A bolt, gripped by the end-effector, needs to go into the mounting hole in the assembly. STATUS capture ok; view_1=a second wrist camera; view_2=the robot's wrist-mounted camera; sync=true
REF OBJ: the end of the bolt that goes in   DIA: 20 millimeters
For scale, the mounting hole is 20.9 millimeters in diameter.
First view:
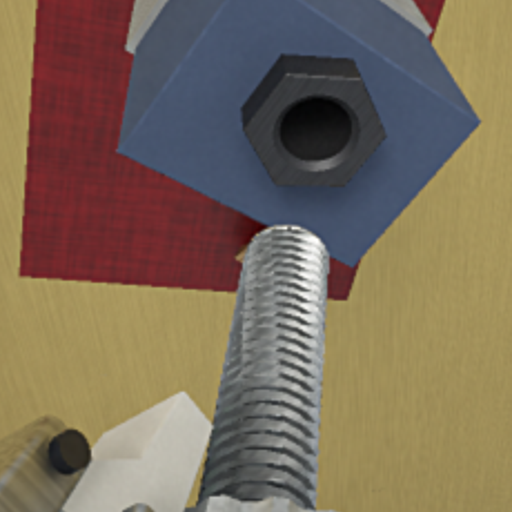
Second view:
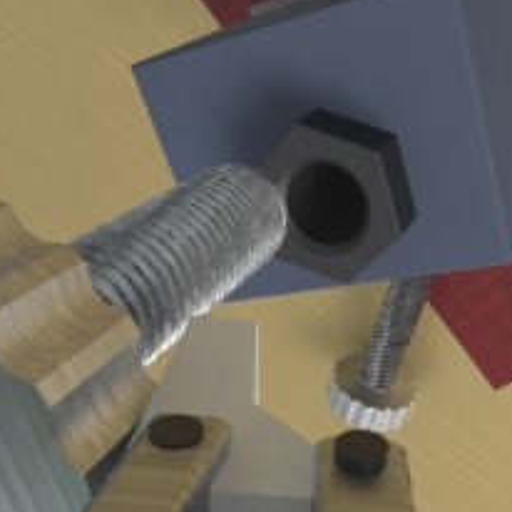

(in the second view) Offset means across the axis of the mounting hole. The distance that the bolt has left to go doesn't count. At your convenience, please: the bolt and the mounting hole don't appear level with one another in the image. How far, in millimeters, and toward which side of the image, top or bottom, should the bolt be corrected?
Toward the bottom, 15.0 mm
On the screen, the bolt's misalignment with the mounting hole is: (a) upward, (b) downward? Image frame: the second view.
(a) upward
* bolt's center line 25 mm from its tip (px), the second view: (185, 252)
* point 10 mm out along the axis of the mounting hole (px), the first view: (321, 151)
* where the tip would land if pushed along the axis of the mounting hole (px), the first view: (272, 161)
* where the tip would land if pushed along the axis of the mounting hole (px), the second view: (324, 146)
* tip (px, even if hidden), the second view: (239, 214)
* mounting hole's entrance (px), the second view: (322, 208)
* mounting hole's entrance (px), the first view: (317, 134)
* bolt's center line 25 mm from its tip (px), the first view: (278, 329)
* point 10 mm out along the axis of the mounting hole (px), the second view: (306, 223)
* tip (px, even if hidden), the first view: (287, 256)
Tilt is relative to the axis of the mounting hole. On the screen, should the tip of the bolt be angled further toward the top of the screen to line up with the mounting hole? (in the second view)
Yes
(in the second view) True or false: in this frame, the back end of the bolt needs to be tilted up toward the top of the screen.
False
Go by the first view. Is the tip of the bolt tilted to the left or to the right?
The tip is tilted to the right.
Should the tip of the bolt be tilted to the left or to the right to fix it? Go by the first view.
The tip should be tilted to the left.
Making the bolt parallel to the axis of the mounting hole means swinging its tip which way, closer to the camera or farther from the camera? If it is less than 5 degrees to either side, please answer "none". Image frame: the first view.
none
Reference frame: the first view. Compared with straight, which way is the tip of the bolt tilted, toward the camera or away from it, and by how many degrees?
Away from the camera, 2°
